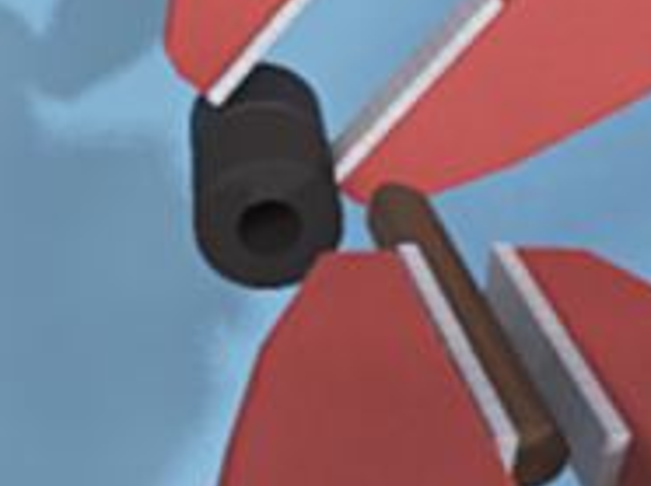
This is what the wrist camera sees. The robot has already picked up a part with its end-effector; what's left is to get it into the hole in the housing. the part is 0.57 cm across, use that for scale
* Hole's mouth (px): [269, 228]
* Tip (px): [389, 196]
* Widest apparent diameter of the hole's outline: 66 px
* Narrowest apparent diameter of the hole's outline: 56 px
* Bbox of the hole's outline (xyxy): [236, 199, 301, 256]
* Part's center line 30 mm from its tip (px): [496, 401]
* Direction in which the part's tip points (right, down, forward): [-0.03, -0.48, 0.88]
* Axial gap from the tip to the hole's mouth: 5 mm
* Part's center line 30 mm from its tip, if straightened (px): [444, 396]
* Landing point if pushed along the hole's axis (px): [381, 169]
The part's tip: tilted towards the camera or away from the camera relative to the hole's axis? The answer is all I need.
Towards
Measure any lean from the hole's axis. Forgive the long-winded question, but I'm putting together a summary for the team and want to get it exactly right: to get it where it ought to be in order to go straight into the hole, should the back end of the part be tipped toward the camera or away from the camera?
Toward
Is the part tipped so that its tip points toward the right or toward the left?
Its tip points toward the left.
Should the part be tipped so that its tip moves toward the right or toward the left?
Its tip should move toward the right.
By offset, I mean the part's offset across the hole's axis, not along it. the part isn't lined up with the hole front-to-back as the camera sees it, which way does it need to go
back, away from the camera
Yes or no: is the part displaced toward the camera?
Yes
